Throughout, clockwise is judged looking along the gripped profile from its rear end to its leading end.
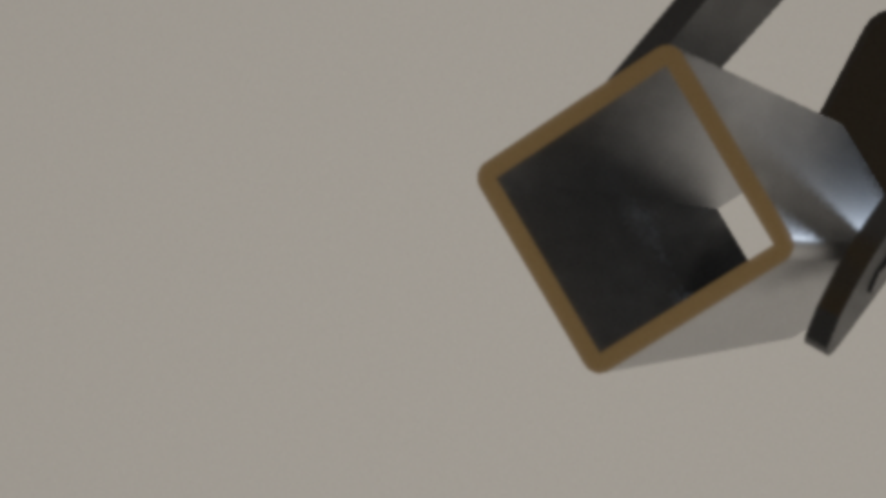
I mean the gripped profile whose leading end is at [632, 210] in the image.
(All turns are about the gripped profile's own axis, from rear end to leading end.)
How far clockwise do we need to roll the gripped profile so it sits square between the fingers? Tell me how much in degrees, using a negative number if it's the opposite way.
30
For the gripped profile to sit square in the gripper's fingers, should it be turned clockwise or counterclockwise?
clockwise
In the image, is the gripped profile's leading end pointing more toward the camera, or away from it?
toward
